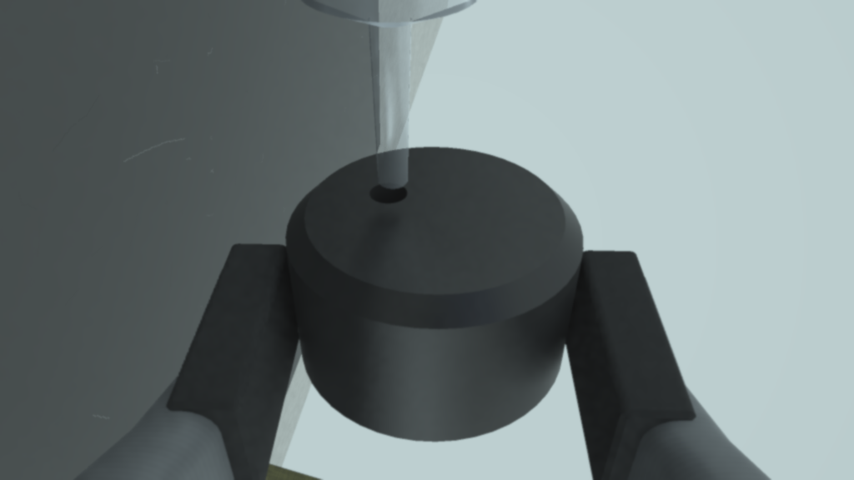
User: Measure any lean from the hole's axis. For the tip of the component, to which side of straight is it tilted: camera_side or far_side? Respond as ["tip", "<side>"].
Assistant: ["tip", "far_side"]
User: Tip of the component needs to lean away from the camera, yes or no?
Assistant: No
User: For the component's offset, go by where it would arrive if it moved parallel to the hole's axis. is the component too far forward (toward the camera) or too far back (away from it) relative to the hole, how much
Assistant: too far forward, 2.0 mm
